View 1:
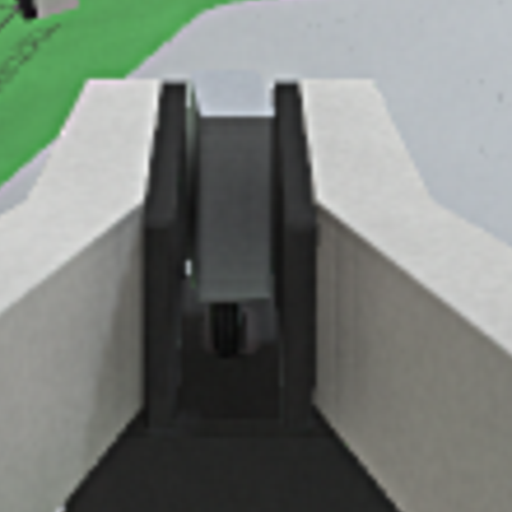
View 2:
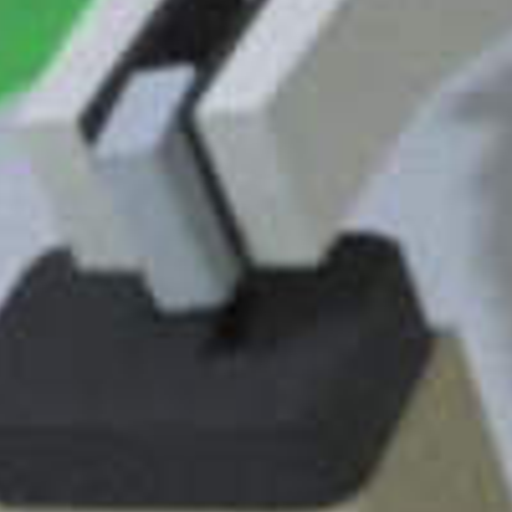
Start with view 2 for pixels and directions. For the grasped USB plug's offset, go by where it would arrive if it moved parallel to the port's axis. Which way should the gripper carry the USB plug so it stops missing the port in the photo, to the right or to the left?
It should carry it to the left.

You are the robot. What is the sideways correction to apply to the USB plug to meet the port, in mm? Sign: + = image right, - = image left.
-1.4 mm

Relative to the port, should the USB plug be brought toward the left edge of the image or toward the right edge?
It should be brought toward the left edge.
